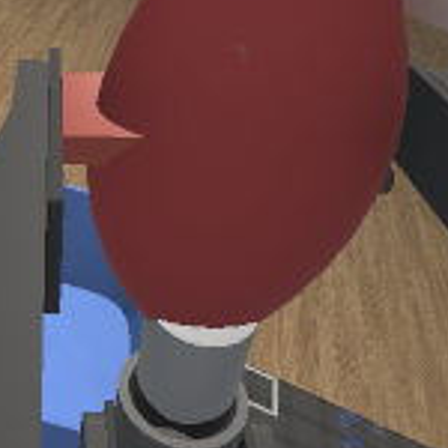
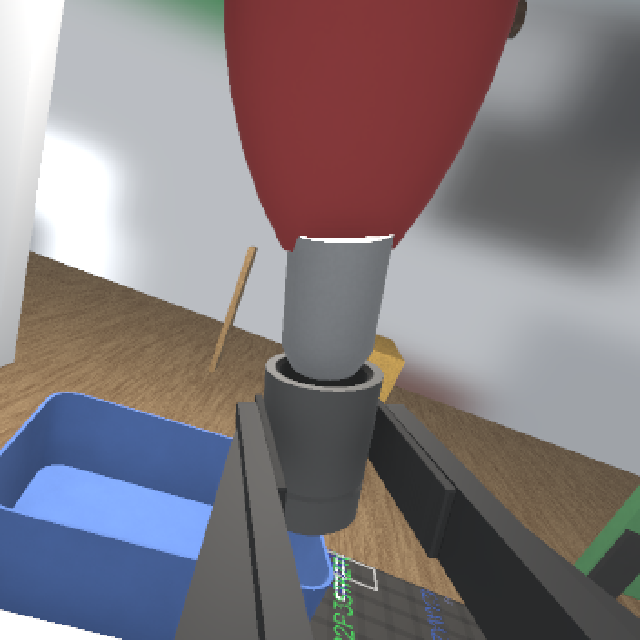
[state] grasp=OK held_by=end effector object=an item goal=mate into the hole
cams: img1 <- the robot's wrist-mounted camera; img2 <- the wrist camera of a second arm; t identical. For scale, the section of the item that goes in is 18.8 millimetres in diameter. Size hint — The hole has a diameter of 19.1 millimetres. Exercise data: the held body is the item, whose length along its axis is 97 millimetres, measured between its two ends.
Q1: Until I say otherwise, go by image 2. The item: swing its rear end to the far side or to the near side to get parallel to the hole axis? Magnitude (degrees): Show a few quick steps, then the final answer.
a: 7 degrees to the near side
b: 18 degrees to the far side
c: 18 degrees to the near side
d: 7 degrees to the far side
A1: If it were straight, the item would be seen about 71° from end-on
It's seen about 64° from end-on
Its rear end leans 71 - 64 = 7° to the near side, so its tip points to the far side
Answer: d
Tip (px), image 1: (183, 389)
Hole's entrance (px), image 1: (182, 392)
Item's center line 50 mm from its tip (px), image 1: (225, 207)
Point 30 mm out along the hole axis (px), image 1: (208, 280)
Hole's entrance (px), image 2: (323, 368)
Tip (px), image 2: (323, 364)
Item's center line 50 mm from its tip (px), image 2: (359, 80)
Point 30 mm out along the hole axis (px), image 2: (343, 218)
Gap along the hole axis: 0.9 mm
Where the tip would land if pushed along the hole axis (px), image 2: (323, 368)
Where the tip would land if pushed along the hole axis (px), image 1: (182, 392)
